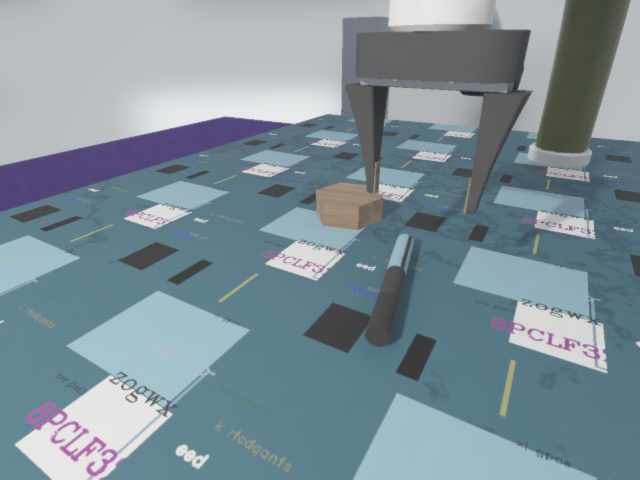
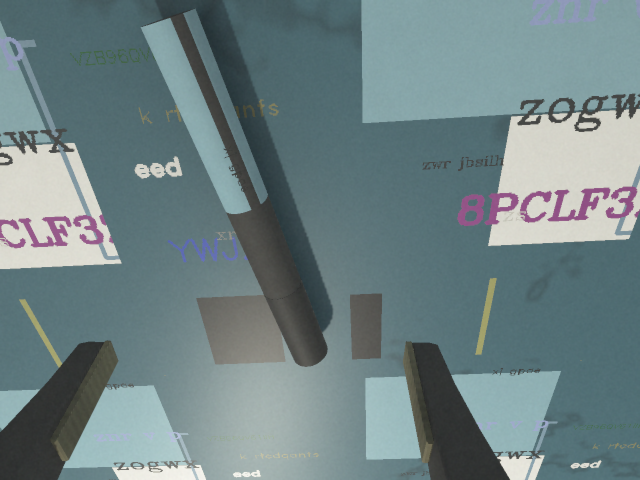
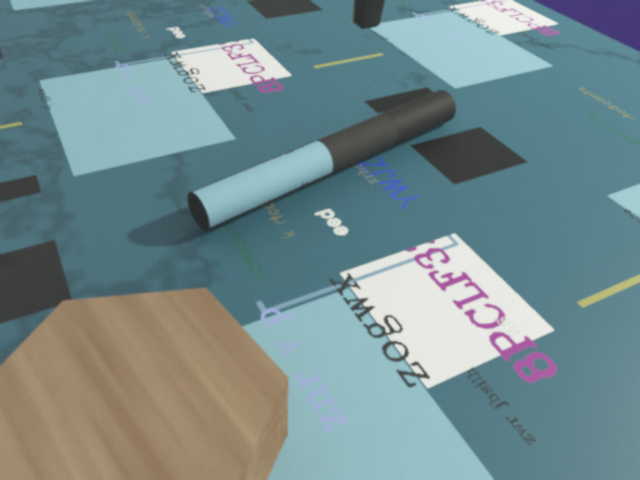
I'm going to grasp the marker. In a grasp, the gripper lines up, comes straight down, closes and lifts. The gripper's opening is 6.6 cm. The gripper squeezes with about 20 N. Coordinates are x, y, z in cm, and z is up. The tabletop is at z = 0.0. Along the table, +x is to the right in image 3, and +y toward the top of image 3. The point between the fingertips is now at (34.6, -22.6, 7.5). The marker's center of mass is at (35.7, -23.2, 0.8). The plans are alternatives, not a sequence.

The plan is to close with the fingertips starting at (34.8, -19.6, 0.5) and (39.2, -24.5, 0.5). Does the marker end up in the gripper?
Yes

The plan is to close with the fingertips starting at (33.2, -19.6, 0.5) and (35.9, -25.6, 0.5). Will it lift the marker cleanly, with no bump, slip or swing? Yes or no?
Yes

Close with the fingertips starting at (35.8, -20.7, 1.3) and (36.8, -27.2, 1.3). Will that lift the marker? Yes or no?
No

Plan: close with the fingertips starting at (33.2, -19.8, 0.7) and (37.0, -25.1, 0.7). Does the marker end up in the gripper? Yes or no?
Yes

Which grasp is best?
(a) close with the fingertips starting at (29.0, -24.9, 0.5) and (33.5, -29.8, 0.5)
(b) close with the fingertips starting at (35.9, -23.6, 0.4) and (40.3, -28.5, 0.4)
(a)

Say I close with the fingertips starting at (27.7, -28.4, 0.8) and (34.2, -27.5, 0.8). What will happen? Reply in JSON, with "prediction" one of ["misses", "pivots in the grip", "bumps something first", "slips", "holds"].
{"prediction": "slips"}
